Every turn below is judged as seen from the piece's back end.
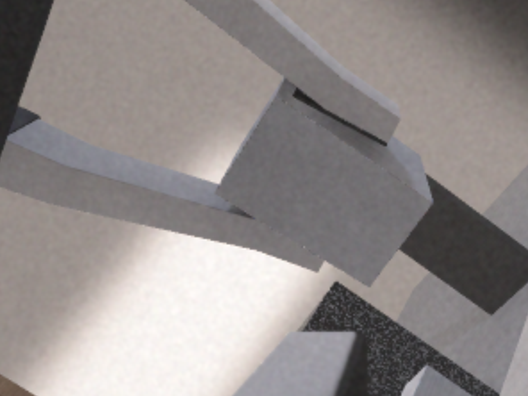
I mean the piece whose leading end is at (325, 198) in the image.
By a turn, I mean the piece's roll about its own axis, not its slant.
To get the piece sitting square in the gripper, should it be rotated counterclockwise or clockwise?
clockwise
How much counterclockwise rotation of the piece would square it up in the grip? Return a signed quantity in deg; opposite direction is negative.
-6.7
